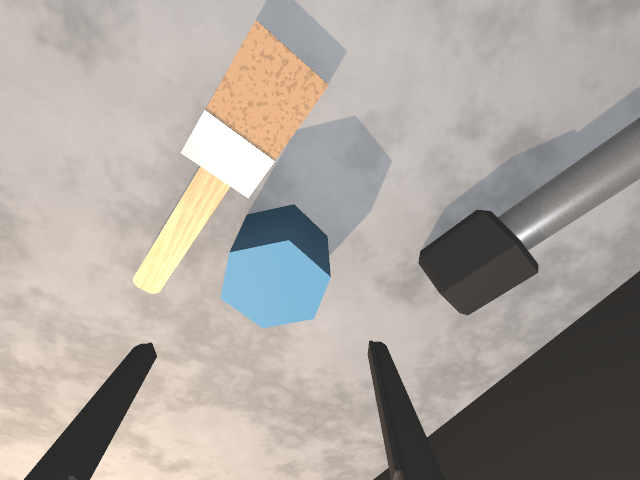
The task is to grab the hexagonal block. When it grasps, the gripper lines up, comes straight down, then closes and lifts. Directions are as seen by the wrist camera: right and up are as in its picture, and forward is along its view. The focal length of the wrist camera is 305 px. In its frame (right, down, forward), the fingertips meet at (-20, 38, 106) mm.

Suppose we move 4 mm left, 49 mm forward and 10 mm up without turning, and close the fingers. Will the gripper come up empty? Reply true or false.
true

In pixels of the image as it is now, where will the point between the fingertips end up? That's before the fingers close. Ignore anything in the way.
(272, 294)

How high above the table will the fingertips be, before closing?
50 mm

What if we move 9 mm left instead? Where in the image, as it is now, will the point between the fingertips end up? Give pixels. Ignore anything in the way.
(237, 348)

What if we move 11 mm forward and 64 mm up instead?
(267, 170)
